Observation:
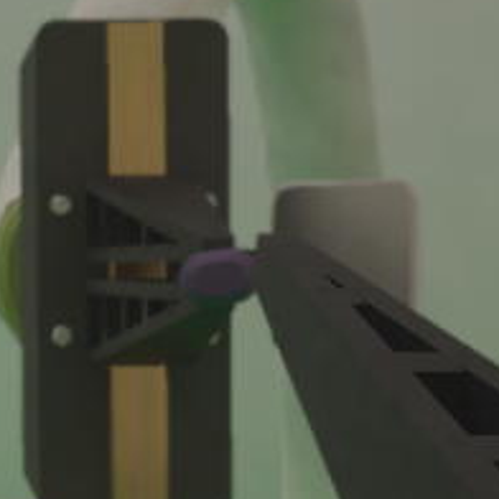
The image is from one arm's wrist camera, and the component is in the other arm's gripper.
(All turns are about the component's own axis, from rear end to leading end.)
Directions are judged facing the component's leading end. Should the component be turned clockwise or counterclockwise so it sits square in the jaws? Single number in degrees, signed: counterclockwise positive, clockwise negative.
-8

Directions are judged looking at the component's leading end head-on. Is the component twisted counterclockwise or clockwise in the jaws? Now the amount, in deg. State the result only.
8° counterclockwise

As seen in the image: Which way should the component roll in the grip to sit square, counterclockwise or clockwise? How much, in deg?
8° clockwise
